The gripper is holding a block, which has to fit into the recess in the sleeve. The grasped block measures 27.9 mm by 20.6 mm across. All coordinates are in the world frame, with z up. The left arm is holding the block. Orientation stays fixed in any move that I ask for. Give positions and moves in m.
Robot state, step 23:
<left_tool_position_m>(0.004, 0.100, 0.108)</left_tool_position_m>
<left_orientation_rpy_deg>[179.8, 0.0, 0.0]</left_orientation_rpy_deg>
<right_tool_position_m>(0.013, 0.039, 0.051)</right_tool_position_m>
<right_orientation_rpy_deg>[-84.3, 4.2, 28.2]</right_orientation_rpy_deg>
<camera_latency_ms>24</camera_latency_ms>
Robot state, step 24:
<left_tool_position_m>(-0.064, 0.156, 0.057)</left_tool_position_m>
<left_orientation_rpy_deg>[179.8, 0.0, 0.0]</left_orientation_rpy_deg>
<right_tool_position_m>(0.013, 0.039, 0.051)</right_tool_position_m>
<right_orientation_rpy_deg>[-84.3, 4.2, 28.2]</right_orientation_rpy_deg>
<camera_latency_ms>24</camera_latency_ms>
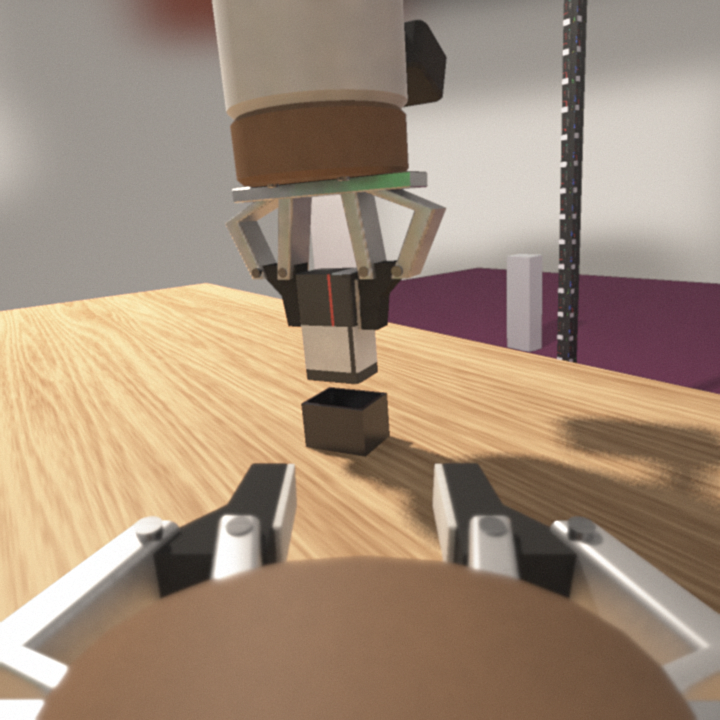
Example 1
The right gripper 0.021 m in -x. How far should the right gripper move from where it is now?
(-0.021, 0.000, 0.000)
